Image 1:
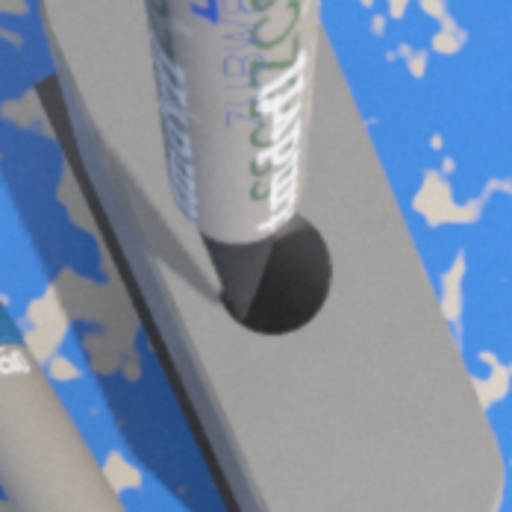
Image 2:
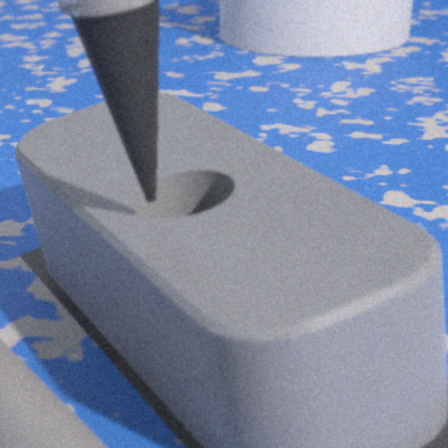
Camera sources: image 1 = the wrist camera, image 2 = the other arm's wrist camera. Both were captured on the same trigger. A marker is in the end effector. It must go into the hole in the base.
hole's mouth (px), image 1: [272, 272]
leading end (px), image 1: [240, 314]
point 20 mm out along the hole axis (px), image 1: [272, 155]
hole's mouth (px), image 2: [183, 193]
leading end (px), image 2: [151, 200]
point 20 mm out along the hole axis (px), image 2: [154, 45]
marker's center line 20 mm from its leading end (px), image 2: [122, 45]
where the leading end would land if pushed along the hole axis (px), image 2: [155, 218]
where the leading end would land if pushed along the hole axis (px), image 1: [241, 325]
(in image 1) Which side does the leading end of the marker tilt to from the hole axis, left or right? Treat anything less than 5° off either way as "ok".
ok
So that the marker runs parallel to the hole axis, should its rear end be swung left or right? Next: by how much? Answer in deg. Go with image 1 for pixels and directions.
left, 1°
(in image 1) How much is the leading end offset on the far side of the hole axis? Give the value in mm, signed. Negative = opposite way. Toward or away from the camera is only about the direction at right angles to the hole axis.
-5.7
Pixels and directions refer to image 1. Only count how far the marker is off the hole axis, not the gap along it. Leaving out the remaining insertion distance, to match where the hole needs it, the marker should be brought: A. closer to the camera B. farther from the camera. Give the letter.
B
